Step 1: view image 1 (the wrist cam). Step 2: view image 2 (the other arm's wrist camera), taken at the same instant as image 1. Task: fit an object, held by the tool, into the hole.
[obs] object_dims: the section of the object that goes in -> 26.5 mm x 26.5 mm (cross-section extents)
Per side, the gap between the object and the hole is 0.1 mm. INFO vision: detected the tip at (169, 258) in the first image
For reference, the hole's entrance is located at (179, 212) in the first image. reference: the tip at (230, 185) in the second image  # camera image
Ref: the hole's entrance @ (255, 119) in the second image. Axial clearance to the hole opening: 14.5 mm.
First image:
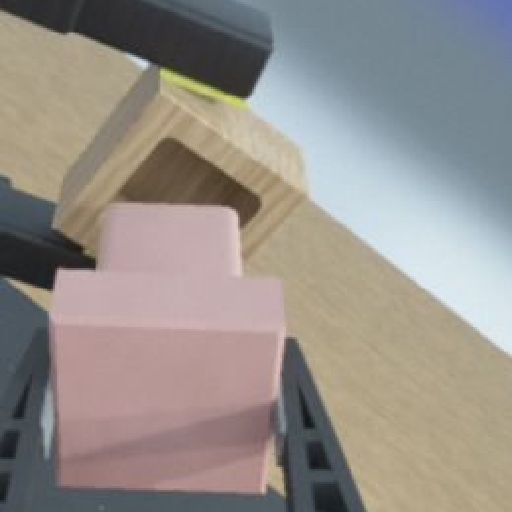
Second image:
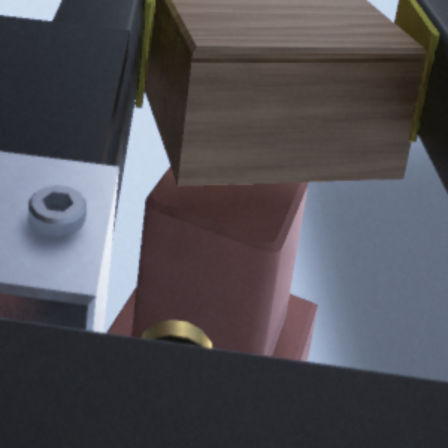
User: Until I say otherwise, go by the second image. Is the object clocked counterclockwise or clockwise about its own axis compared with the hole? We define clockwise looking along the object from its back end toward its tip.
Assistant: counterclockwise
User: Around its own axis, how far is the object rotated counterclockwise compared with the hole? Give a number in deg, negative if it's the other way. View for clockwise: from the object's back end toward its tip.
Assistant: 35
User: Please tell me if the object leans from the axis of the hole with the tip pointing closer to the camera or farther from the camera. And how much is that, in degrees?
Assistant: 0°
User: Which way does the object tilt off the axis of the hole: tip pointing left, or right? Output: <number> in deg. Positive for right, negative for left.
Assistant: 0
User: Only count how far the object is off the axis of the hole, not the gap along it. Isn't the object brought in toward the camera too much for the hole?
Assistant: Yes
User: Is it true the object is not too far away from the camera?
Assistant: Yes
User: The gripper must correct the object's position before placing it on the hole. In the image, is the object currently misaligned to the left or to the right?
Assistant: To the left
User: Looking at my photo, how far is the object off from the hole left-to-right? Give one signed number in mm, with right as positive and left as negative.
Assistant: -3 mm
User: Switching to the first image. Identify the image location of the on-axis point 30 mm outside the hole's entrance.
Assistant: (177, 289)
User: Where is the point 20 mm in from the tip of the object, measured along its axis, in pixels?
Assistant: (167, 314)
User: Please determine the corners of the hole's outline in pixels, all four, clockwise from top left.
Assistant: (166, 131), (267, 201), (191, 285), (93, 223)
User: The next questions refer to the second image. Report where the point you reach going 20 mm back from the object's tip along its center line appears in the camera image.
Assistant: (218, 271)
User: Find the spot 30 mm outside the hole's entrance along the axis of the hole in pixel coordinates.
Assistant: (236, 251)
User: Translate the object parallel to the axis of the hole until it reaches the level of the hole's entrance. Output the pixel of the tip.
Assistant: (239, 119)
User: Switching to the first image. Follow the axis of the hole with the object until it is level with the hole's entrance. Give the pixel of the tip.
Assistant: (171, 223)
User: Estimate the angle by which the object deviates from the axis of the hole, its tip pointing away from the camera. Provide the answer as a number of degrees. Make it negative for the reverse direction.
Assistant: 0
